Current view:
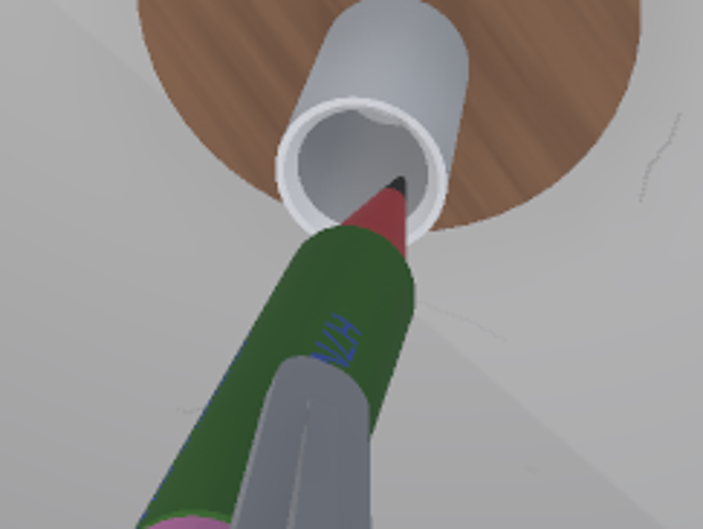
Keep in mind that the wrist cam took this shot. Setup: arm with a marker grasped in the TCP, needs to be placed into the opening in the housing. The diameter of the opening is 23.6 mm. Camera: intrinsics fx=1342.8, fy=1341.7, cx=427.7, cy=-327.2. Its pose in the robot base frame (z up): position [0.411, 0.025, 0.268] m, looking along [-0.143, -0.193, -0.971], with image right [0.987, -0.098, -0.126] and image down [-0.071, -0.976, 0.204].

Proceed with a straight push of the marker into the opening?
Not yet. Swing the marker's tail end 4° right and 11° away from the camera, pivoting on its leading end. Move the marker 6.9 mm left and 2.9 mm away from the camera. Then guide it straight in.
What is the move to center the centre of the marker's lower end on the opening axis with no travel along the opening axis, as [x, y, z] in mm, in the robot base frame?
[-7.5, -0.3, 0.0]
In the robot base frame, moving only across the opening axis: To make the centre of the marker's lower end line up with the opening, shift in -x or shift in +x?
-x
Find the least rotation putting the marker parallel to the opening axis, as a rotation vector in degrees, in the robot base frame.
[12, 0, 0]
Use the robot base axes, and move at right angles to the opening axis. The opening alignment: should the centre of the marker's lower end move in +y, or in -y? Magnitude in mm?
-y, 0.3 mm
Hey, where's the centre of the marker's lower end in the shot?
[400, 181]
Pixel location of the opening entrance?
[360, 176]
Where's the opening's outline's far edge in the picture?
[344, 233]
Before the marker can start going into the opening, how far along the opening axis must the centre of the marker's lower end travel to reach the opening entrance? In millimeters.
2.2 mm
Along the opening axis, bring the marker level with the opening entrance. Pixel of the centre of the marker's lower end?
[402, 174]
